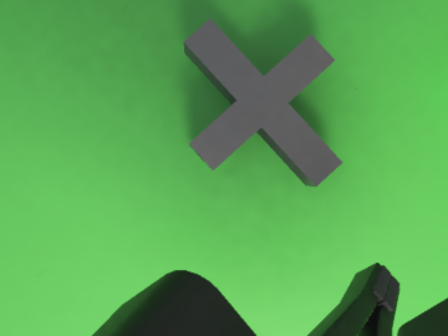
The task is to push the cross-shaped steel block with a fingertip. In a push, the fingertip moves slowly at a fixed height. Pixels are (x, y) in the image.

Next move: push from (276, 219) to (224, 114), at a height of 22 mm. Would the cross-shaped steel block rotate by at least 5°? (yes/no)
yes

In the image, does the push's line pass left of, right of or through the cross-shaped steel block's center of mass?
Left of it

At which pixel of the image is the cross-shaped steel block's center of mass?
(259, 104)

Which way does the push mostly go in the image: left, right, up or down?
up
